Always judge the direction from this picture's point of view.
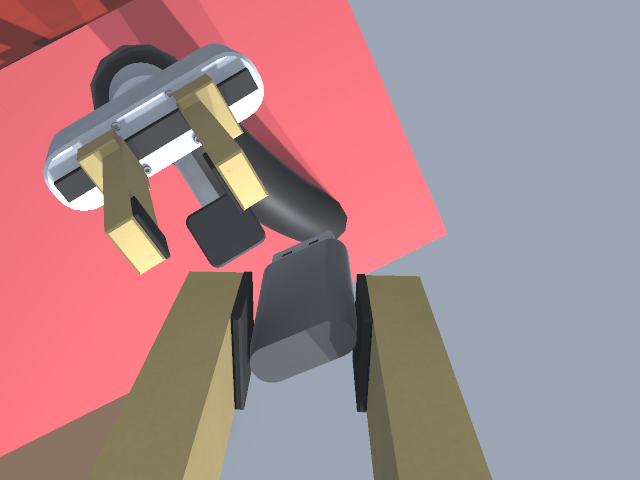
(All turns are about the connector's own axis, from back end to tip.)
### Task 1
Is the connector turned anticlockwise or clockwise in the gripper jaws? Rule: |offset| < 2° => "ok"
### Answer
Anticlockwise

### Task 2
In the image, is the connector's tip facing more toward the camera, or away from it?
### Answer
Away
